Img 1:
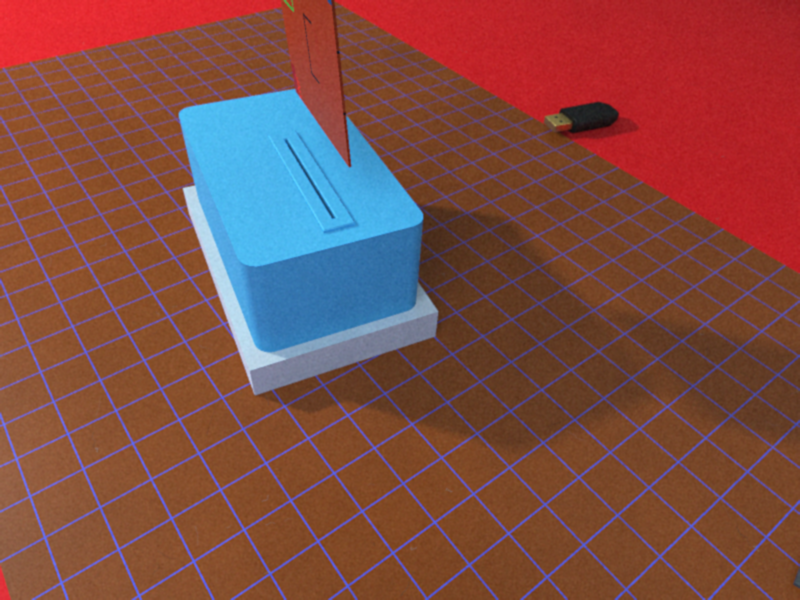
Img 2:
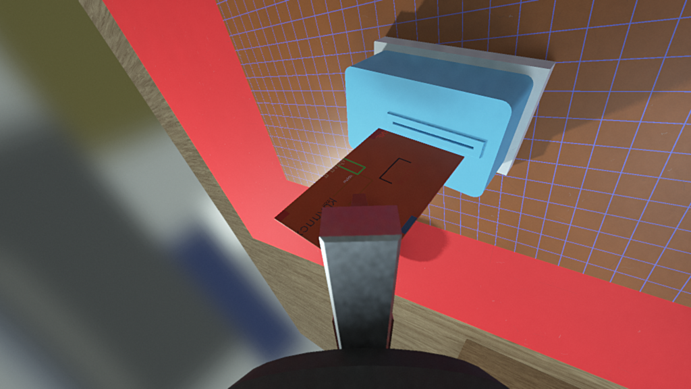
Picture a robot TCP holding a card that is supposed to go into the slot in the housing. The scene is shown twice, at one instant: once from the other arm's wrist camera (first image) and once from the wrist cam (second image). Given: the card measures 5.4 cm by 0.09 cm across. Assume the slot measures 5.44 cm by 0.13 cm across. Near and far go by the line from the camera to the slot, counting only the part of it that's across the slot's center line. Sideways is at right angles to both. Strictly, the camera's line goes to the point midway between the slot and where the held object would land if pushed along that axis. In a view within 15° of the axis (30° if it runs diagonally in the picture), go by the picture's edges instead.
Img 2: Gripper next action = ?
Tilt the card's back end 3° up in the image and 4° towards the camera, pivoting on its tip. Shift the card 1.6 mm down in the image and 5.5 mm away from the camera. Then push it straight in.
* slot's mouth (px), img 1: [308, 175]
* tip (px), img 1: [321, 126]
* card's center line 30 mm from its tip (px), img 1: [309, 40]
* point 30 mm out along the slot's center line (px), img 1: [302, 98]
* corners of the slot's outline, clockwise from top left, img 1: [284, 140], [288, 139], [335, 215], [331, 216]
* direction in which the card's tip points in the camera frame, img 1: [0.03, 0.68, 0.73]
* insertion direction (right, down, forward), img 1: [-0.04, 0.70, 0.71]
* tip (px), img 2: [418, 141]
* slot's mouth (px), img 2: [430, 134]
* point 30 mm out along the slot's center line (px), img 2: [405, 157]
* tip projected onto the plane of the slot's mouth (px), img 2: [434, 127]
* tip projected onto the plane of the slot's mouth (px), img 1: [324, 174]
